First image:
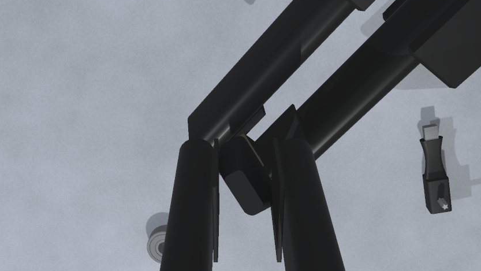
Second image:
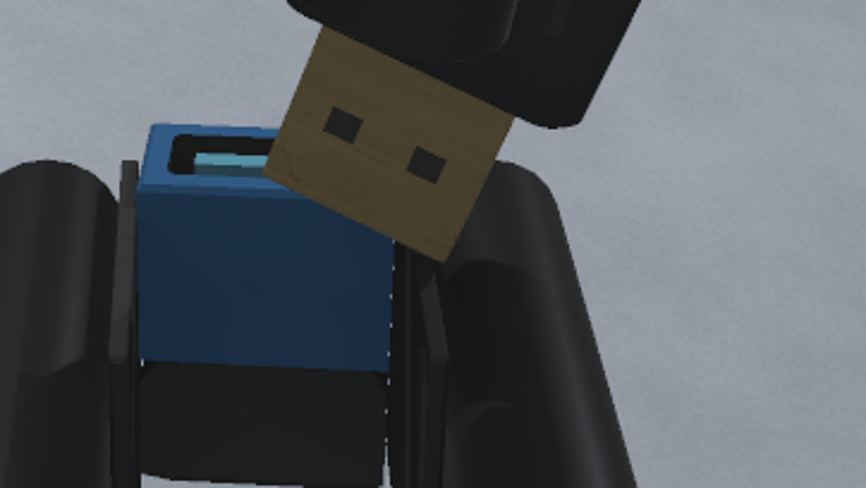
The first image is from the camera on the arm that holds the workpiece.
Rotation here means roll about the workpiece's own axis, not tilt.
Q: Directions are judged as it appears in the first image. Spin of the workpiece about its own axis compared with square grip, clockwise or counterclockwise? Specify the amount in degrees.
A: Counterclockwise, 31 degrees
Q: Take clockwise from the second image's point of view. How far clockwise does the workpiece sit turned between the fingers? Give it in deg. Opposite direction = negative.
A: -31
